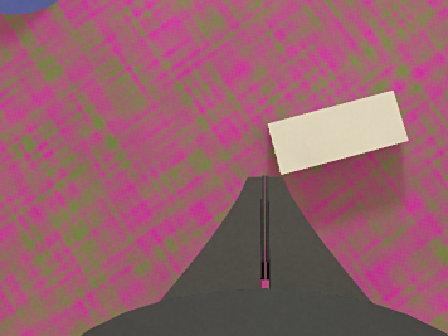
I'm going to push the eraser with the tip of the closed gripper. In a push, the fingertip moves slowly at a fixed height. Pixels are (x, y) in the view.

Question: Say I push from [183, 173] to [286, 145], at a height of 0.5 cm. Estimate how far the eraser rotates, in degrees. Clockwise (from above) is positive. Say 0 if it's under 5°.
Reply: 0
